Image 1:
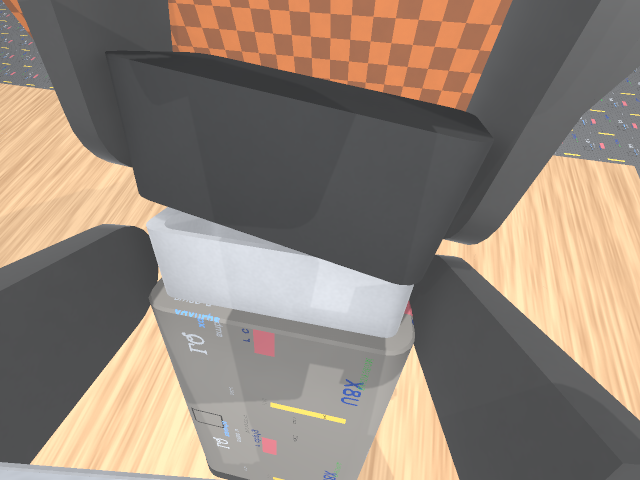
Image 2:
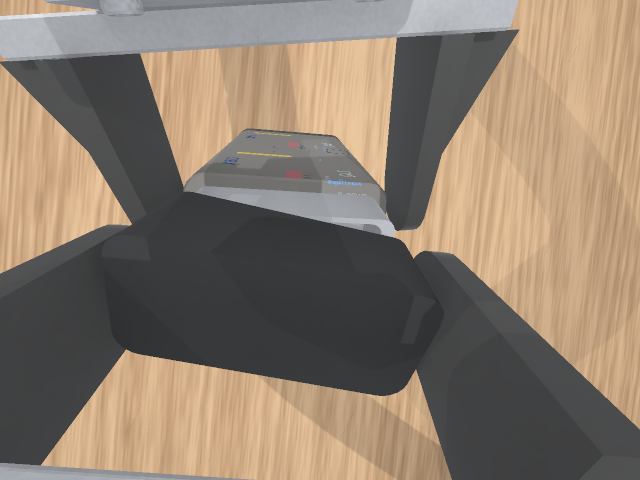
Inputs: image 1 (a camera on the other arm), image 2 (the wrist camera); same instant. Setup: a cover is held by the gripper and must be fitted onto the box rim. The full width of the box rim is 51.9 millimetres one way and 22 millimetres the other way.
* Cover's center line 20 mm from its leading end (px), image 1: (300, 100)
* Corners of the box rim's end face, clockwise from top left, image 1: (137, 227), (199, 184), (410, 214), (423, 274)
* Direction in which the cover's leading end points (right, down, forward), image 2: [0.02, -0.45, 0.89]
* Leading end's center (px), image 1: (288, 208)
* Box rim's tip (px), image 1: (288, 220)

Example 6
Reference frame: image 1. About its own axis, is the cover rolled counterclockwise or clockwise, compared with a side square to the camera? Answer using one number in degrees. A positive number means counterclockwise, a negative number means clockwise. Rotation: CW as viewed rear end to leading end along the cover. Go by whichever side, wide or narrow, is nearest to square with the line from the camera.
-20
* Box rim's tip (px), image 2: (287, 255)
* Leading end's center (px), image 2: (286, 262)
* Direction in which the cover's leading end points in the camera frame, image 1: [-0.15, 0.79, 0.59]

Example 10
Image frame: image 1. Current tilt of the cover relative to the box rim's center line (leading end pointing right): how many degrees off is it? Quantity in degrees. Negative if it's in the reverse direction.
-5

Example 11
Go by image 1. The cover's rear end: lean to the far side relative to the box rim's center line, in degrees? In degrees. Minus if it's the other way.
-3

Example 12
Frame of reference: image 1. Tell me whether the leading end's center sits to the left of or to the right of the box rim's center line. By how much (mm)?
0.0 mm

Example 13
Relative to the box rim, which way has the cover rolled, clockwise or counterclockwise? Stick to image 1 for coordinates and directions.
Clockwise

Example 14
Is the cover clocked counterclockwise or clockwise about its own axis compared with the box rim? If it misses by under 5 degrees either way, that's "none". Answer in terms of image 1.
Clockwise

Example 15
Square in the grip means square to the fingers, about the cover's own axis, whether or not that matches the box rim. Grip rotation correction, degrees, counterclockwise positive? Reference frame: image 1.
+8°

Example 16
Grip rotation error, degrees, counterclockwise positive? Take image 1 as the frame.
-8°
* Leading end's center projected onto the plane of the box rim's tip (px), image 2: (287, 255)
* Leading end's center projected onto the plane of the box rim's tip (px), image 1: (288, 220)
